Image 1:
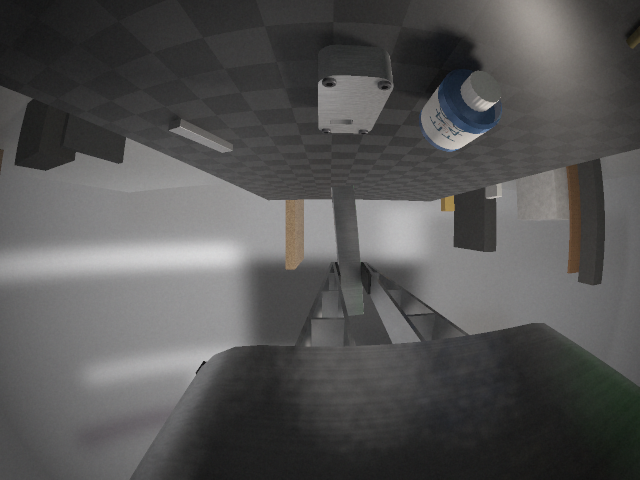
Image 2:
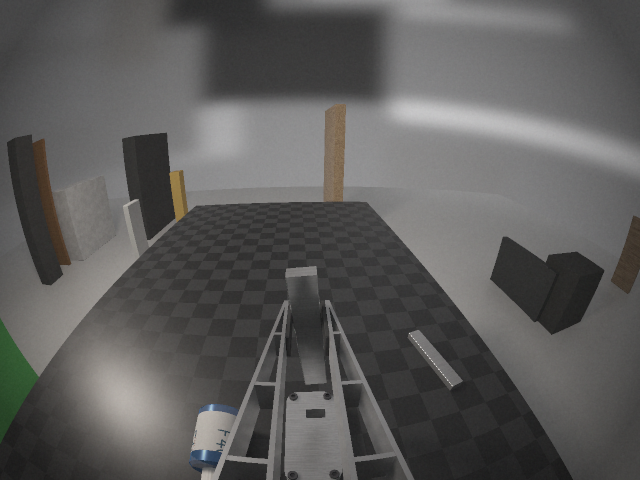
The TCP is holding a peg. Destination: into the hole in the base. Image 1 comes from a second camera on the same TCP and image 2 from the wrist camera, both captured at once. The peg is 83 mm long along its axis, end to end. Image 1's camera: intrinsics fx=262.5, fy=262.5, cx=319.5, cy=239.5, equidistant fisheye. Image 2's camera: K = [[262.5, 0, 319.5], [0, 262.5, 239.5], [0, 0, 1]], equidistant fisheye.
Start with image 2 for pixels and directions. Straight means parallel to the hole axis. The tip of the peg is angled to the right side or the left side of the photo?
It is angled to the right side.
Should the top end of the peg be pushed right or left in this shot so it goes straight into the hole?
Right.
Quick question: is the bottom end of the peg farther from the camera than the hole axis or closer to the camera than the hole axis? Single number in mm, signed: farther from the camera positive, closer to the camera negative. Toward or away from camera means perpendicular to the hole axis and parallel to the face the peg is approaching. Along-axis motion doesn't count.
+2.2
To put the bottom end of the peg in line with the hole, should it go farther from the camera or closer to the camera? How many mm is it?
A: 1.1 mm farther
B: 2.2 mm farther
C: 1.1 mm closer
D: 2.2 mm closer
D
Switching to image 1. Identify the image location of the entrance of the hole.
(341, 121)
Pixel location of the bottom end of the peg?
(342, 187)
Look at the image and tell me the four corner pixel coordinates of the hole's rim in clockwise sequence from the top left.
(330, 119), (353, 119), (351, 124), (330, 123)
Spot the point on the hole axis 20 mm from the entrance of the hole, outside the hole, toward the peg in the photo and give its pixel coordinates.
(342, 149)
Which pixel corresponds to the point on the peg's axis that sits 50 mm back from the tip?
(349, 264)
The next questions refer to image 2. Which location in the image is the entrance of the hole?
(315, 413)
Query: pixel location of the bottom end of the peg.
(315, 379)
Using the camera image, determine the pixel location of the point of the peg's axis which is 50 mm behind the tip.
(308, 324)
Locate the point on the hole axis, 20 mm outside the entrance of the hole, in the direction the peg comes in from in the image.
(315, 400)
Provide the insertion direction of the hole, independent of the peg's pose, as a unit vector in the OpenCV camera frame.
[-0.02, 0.92, 0.40]
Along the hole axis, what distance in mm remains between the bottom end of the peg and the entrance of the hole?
44.7 mm
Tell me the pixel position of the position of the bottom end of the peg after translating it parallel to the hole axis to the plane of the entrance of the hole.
(315, 411)
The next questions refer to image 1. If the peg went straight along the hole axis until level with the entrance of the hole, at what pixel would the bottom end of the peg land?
(341, 123)
